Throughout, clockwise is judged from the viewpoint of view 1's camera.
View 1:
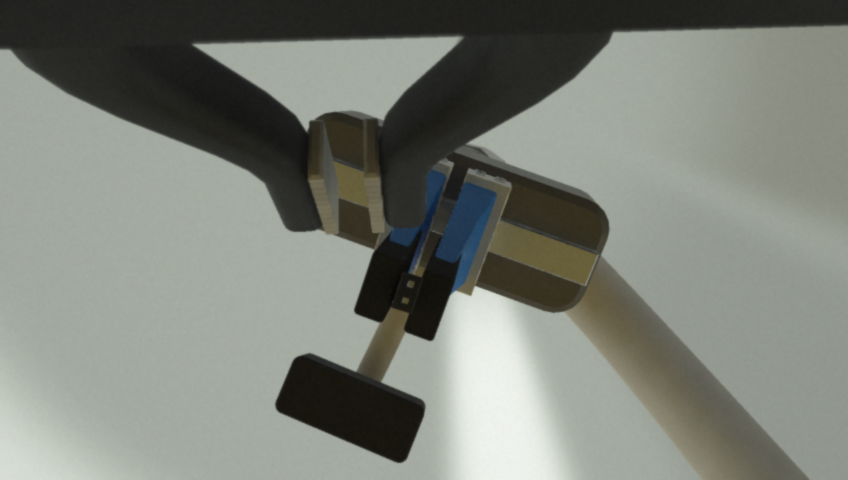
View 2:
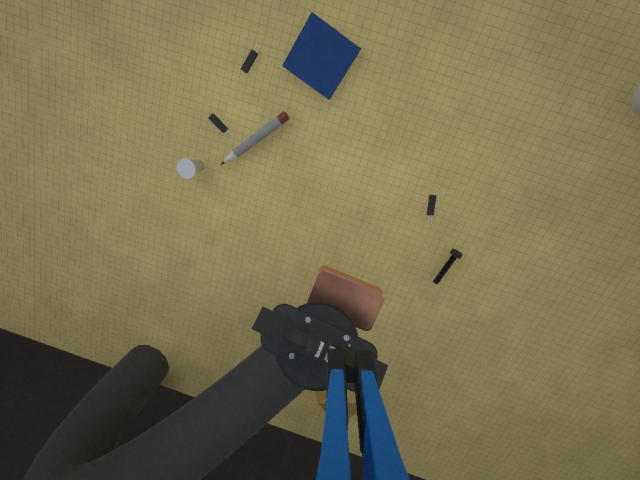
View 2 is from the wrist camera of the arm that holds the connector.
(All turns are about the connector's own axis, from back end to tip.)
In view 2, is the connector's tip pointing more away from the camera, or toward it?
away
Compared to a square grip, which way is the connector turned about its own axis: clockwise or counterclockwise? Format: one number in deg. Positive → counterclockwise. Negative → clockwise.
2
